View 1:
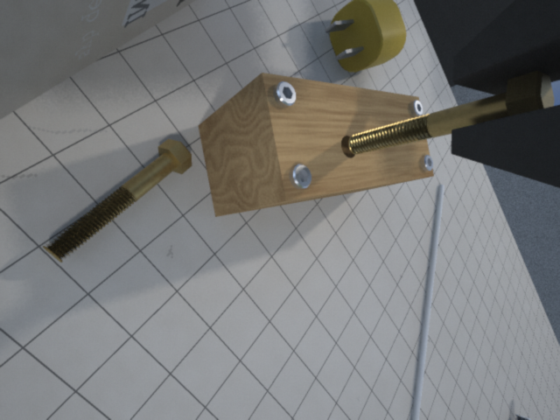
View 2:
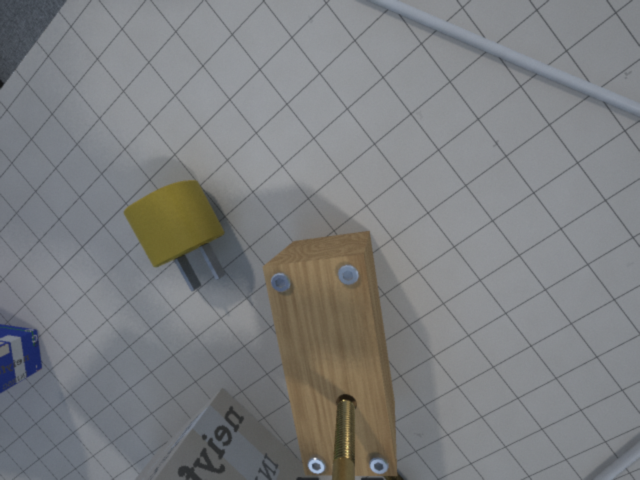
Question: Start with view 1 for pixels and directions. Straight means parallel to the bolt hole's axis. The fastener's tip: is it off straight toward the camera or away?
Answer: Away, by 2°.

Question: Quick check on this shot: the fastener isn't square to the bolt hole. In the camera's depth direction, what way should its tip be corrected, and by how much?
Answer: Toward the camera, 2°

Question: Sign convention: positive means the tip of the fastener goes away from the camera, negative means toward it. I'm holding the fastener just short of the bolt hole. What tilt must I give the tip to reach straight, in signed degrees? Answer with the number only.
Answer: -2

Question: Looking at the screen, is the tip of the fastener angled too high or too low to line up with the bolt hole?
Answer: Too high

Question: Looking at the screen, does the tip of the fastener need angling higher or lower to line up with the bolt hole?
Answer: Lower
